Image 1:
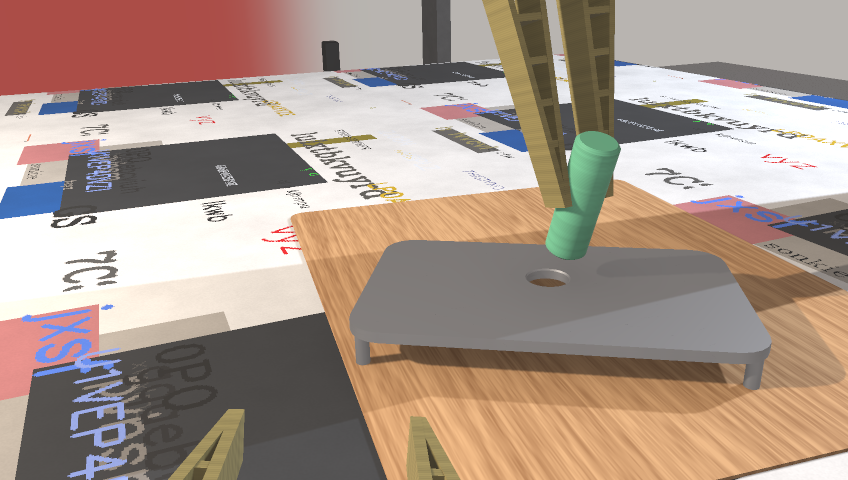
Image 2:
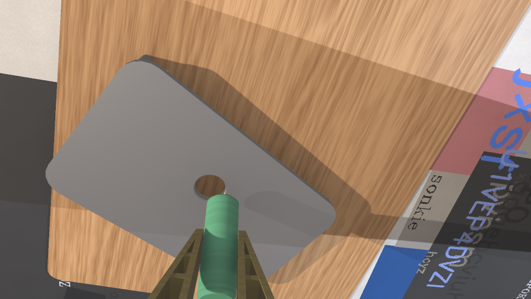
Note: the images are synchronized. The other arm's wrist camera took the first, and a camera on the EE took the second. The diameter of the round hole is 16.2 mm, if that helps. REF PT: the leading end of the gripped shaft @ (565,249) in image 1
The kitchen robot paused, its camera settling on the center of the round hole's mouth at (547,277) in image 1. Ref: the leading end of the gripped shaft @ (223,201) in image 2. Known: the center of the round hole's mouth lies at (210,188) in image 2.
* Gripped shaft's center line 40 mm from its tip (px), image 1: (592,160)
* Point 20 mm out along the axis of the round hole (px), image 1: (550,228)
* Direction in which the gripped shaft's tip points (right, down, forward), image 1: [-0.12, 0.78, 0.61]
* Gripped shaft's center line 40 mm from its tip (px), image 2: (217,280)
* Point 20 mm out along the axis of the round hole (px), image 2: (207,212)
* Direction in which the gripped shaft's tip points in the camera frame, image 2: [-0.03, -0.72, 0.69]
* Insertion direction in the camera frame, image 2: [-0.08, -0.46, 0.88]
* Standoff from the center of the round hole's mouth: 10.5 mm
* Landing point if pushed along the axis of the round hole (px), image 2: (223,190)
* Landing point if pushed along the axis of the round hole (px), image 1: (563,274)
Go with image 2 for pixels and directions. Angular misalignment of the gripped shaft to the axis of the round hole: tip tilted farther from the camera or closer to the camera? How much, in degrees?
Closer, 19 deg
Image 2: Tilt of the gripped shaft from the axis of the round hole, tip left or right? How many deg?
0 deg
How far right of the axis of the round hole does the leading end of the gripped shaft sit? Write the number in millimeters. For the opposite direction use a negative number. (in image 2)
+7.3
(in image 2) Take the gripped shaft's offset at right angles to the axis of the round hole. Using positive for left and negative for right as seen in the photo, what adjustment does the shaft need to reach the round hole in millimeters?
+7.3 mm
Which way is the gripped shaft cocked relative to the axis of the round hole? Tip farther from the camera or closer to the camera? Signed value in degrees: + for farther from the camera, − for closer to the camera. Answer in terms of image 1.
+15
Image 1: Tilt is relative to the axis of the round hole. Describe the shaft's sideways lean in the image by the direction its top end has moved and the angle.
Right, 11°
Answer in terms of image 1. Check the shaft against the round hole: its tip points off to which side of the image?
Left
